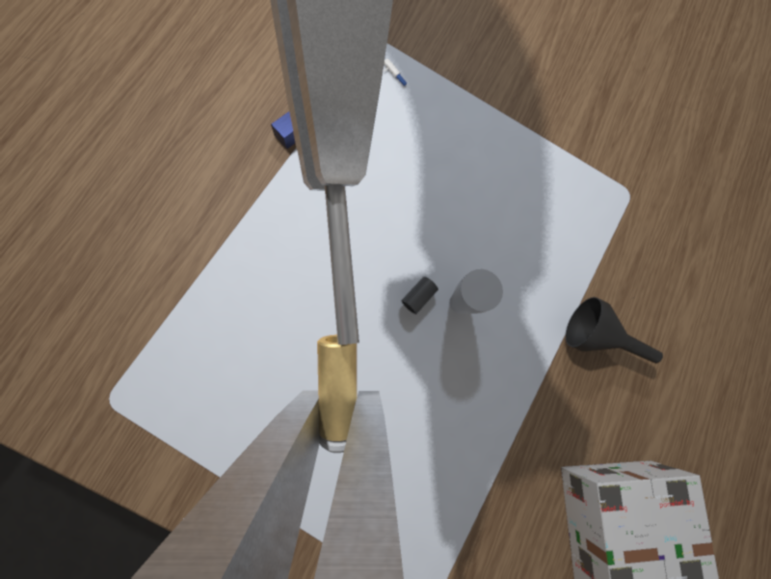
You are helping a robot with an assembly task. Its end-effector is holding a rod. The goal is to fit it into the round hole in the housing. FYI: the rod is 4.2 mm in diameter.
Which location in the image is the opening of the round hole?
(337, 339)
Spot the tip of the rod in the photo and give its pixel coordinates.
(348, 343)
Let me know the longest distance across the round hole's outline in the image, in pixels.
23 px
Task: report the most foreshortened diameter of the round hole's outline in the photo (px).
6 px
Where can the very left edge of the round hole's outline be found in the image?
(325, 339)
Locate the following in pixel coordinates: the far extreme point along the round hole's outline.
(337, 336)
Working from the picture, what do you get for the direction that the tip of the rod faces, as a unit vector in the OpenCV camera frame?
[0.10, 0.99, -0.11]
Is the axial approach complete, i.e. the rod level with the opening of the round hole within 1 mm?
yes
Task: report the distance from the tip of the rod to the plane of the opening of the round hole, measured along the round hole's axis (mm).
0.7 mm
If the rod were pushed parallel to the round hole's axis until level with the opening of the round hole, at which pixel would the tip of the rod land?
(348, 347)
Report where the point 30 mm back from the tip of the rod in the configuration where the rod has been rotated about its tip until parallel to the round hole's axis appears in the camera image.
(347, 185)
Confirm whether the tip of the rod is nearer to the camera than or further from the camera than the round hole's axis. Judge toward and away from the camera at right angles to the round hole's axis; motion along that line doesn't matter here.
nearer
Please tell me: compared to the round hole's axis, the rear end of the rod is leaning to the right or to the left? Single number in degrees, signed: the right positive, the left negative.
-4
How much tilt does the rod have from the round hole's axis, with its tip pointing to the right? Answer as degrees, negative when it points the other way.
4
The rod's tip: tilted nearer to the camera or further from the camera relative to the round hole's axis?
nearer
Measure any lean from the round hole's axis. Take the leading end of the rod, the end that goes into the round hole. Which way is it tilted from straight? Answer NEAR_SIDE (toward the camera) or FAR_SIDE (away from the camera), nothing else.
NEAR_SIDE
